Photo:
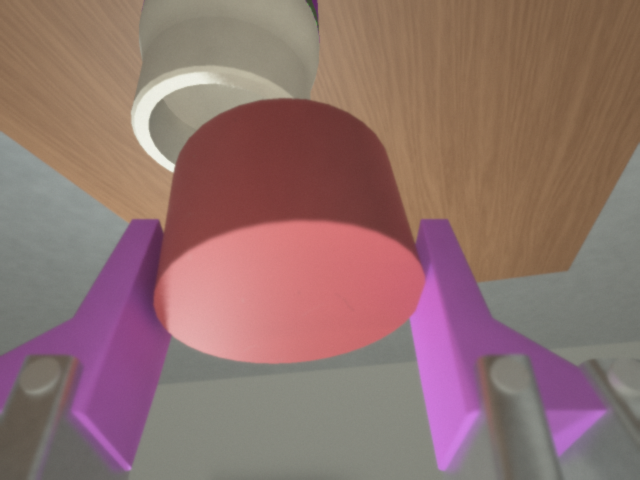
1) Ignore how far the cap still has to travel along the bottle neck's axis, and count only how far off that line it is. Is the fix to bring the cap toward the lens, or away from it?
Away from the lens, 2.8 mm.

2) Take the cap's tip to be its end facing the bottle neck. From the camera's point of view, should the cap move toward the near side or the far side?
Toward the far side.

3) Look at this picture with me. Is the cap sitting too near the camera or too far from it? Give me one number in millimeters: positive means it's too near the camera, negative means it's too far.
+2.8 mm

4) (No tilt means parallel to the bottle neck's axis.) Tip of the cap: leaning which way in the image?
Left

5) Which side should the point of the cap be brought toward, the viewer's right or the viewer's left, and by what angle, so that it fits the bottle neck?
The viewer's right, 2.3°

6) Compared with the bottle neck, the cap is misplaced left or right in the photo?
Right

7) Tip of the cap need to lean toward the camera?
Yes

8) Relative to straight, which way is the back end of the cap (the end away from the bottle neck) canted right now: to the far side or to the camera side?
Camera side

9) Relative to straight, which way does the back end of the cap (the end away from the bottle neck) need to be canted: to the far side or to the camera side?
Far side
